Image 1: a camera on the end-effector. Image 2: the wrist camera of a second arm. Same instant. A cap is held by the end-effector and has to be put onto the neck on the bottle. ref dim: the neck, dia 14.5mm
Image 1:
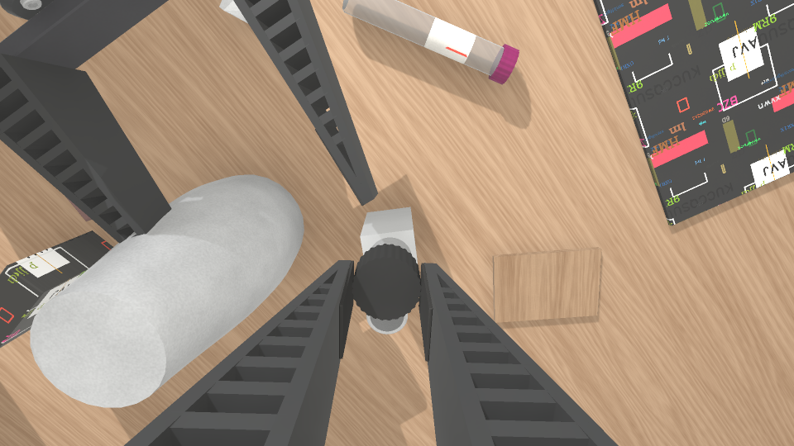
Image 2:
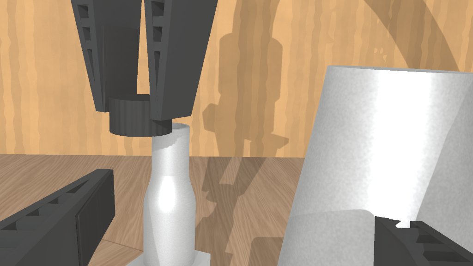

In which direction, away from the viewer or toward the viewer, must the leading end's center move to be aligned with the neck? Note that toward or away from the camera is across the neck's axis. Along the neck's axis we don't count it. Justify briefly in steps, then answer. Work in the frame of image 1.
Image 1: leading end at (387, 273), neck at (387, 316)
Image 2: leading end at (141, 130), neck at (171, 125)
Let g be the gap along the axis, d the offset away from image 1's camera, and s the offset to the right in image 1
s ≈ -0.7 mm
In image 1 it looks -14.0 mm out along the axis: 0.49 g + 0.87 d = -14.0
In image 2 it looks -2.1 mm out along the axis: 0.98 g + 0.13 d + 0.12 s = -2.1
Solving: g = 0.1 mm, d = -16.1 mm
So: away
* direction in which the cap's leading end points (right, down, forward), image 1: [0.00, -0.28, 0.96]
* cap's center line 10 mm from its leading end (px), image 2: (141, 102)
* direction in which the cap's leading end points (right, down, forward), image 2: [-0.04, 0.98, 0.19]
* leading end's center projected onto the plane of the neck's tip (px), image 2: (141, 131)
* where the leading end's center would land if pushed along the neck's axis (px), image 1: (387, 273)
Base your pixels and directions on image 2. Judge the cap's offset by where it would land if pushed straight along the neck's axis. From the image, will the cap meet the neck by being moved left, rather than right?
No
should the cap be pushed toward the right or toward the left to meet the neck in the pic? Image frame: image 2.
toward the right
